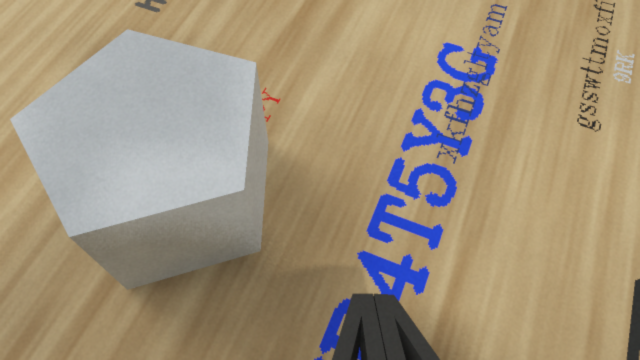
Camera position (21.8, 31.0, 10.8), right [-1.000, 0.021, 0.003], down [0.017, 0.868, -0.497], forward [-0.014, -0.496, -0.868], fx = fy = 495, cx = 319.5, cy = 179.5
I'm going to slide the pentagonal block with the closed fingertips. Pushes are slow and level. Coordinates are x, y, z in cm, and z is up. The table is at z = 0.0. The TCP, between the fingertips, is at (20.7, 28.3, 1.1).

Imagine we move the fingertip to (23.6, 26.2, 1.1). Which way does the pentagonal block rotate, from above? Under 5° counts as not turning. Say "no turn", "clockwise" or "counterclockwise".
no turn

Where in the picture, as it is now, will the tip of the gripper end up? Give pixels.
(231, 210)

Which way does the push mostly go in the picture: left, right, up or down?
left
